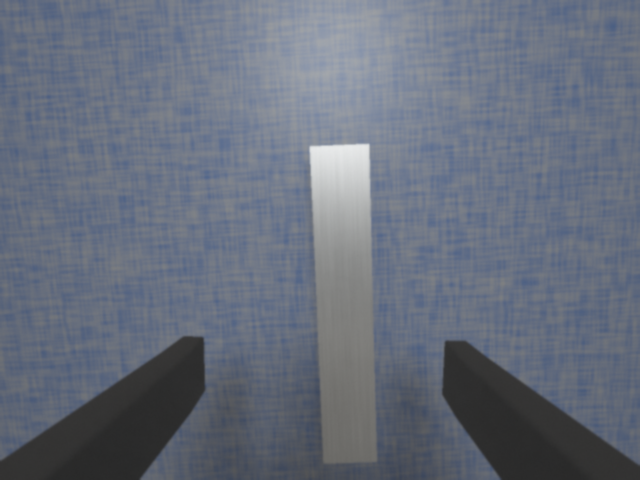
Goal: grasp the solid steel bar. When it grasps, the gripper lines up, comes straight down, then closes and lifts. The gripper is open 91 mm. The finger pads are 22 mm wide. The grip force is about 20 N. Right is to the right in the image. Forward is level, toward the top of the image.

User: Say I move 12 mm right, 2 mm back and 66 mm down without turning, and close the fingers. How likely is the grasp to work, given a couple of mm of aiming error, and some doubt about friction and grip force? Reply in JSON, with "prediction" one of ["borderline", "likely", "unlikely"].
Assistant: {"prediction": "unlikely"}

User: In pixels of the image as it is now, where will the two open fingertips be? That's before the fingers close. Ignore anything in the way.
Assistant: (263, 315) and (428, 318)

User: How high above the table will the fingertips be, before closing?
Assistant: 24 mm

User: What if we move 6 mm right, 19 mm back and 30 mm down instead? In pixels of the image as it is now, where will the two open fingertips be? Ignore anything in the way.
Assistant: (239, 377) and (435, 380)
